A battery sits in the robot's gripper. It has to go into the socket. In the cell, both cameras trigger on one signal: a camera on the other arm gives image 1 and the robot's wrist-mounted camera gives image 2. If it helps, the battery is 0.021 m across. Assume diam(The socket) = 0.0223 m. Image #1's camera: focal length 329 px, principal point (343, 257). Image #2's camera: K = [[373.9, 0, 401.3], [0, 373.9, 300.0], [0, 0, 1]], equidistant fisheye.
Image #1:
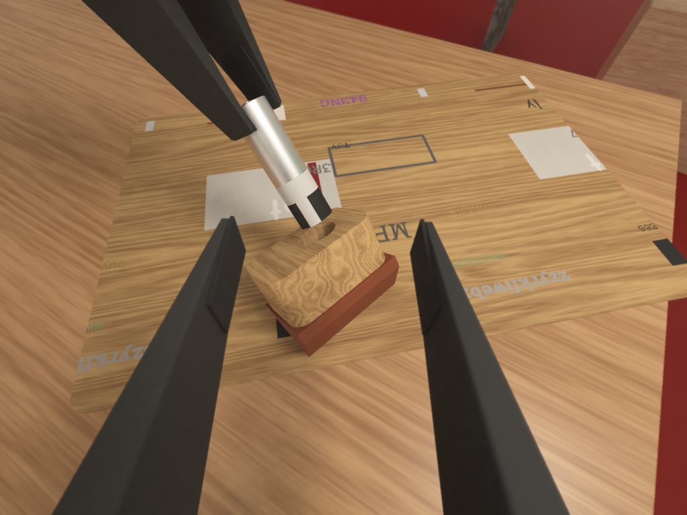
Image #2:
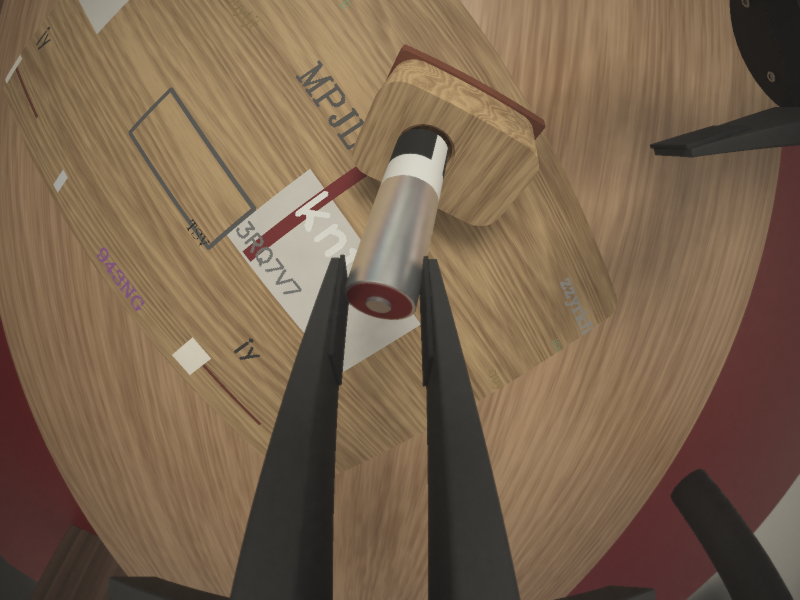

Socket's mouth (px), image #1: (316, 232)
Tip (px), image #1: (316, 219)
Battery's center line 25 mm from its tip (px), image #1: (294, 182)
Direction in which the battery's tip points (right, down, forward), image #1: [0.48, 0.79, 0.37]
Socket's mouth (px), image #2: (425, 150)
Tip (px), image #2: (421, 150)
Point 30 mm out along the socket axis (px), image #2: (412, 191)
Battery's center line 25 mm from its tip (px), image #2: (409, 192)
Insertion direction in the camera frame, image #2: [0.20, -0.79, 0.58]
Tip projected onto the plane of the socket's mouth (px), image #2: (425, 139)
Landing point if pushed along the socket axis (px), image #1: (323, 232)

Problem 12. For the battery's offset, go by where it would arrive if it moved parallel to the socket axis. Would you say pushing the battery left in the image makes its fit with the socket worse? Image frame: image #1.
No

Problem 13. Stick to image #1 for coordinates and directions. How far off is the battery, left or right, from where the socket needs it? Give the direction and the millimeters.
3.7 mm right

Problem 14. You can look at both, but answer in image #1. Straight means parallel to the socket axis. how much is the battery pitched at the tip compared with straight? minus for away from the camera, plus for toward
+5°

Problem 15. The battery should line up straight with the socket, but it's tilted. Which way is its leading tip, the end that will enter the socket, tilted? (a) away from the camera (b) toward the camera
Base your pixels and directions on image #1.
b

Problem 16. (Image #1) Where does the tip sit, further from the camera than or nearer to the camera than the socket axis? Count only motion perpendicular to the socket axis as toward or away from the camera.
Nearer

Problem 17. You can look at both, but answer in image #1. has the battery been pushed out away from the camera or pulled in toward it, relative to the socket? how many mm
pulled in toward the camera, 3.6 mm

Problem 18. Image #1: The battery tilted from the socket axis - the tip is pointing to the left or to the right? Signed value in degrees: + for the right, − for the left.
4

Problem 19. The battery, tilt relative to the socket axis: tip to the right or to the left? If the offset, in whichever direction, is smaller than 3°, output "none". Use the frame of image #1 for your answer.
Right
